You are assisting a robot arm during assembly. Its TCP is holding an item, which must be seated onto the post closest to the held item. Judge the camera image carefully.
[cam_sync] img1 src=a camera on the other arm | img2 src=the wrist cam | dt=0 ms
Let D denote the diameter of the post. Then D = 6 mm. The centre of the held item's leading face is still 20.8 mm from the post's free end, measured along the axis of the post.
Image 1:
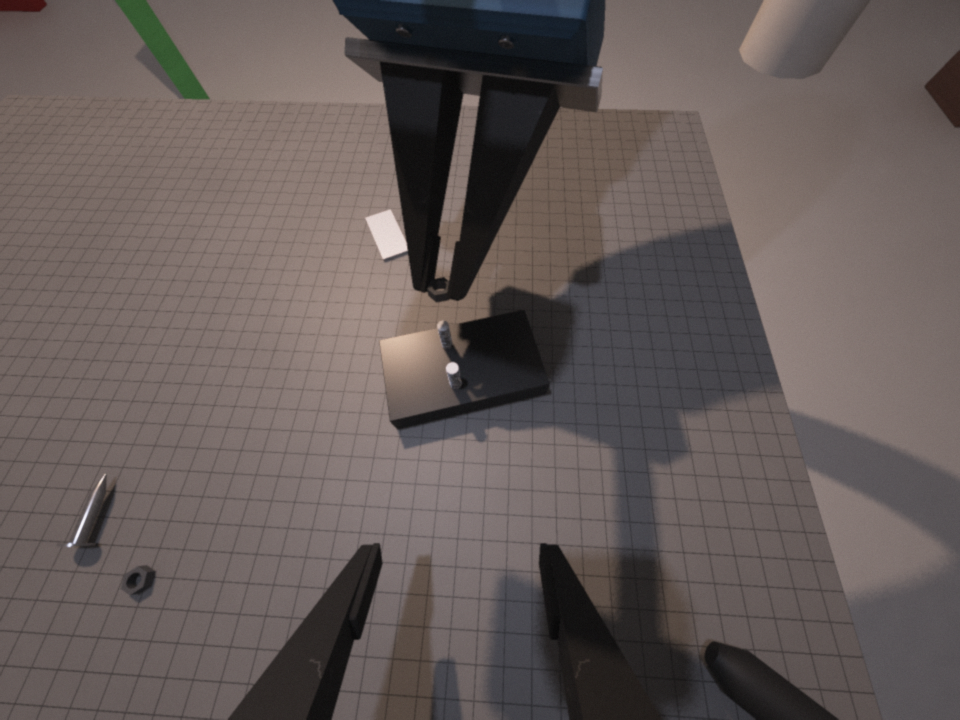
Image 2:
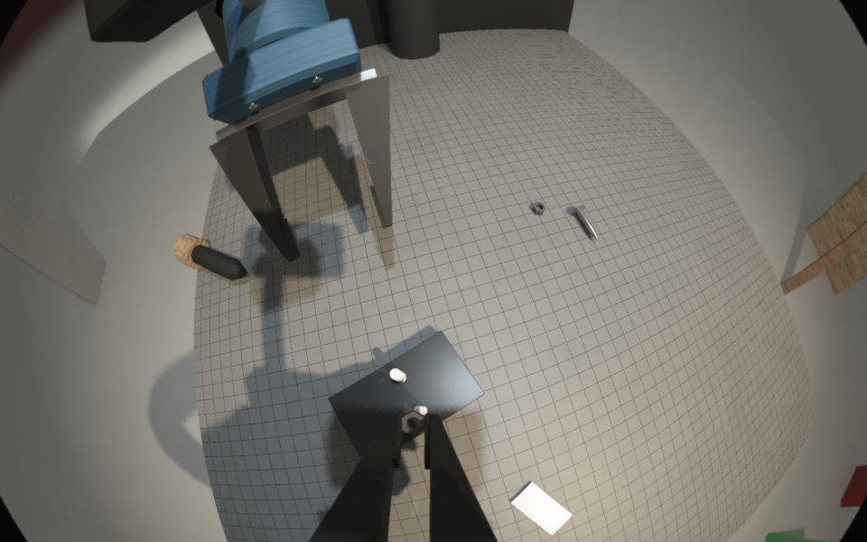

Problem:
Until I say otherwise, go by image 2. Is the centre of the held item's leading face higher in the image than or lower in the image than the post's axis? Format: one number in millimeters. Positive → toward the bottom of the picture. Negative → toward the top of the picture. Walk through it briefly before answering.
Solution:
Leading end at [414, 421], post at [418, 411]
Gap along the axis ≈ 20.8 mm
Pushed straight on, it lands at [418, 419]
Its miss has a component of 8.1 px toward the bottom of the picture
Scale that way ≈ 1.91 px/mm
Offset = 8.1 / 1.91 = 4.2 mm
Final answer: 4.2
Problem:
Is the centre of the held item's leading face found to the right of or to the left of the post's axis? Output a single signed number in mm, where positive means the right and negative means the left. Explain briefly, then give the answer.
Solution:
Leading end at [414, 421], post at [418, 411]
Gap along the axis ≈ 20.8 mm
Pushed straight on, it lands at [418, 419]
Its miss has a component of 0.2 px to the right
Scale that way ≈ 1.97 px/mm
Offset = 0.2 / 1.97 = 0.1 mm
Final answer: 0.1
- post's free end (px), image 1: [442, 325]
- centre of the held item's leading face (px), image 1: [440, 294]
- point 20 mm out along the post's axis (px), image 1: [437, 302]
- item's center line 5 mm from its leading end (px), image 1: [439, 286]
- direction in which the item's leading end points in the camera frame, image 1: [0.01, 0.55, 0.83]
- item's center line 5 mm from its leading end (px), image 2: [413, 423]
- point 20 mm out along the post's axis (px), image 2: [414, 412]
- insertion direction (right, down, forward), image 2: [0.05, 0.43, 0.90]
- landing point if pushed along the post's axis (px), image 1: [445, 318]
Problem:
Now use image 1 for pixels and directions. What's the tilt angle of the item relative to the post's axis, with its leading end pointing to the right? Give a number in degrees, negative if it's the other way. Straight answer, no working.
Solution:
-2
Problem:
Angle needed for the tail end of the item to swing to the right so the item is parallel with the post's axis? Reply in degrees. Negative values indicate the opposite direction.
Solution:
-2
